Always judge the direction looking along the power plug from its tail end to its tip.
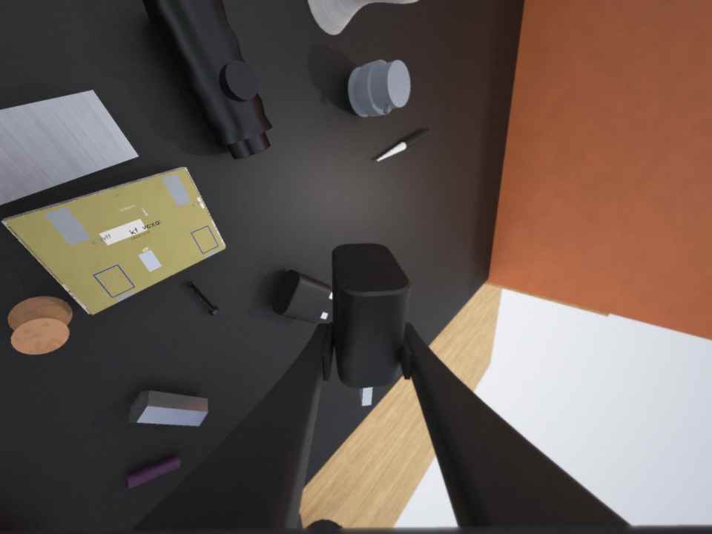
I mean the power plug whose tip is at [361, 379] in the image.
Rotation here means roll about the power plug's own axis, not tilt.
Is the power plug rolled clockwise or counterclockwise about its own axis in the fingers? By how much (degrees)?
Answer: counterclockwise, 8°

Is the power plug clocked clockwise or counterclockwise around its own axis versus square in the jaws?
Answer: counterclockwise

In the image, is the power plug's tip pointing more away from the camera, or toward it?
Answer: away
